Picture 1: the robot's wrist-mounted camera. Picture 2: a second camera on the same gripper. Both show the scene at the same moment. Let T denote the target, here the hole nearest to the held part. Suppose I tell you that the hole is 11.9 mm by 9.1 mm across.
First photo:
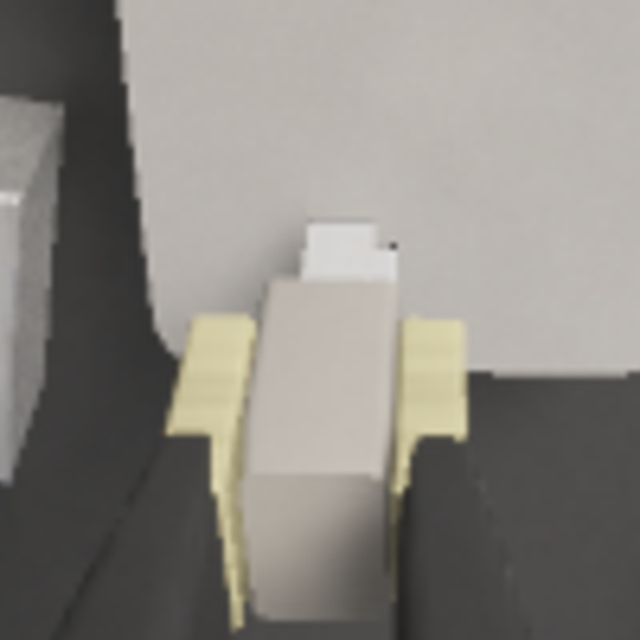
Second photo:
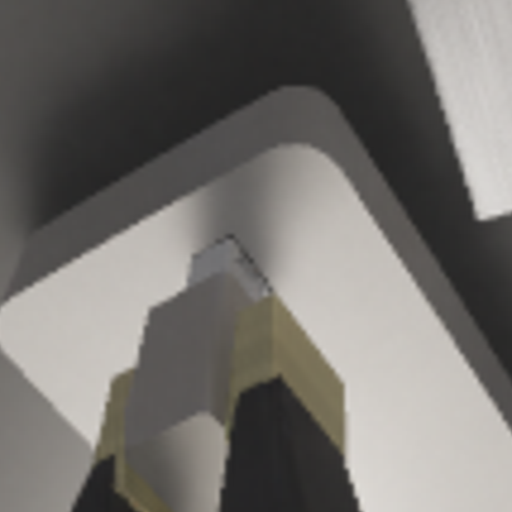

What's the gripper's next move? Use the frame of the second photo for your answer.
It's lined up and straight, so push it straight in.
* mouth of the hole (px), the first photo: (343, 264)
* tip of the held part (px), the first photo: (343, 266)
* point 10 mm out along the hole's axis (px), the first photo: (337, 319)
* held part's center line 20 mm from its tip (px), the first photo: (331, 385)
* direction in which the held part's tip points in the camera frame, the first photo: [-0.04, -0.62, 0.78]
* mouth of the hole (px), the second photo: (234, 276)
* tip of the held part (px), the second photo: (234, 277)
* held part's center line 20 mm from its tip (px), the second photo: (223, 362)
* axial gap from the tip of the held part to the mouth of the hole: 0.2 mm
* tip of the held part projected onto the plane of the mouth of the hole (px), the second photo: (234, 276)
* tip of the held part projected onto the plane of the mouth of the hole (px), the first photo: (343, 265)
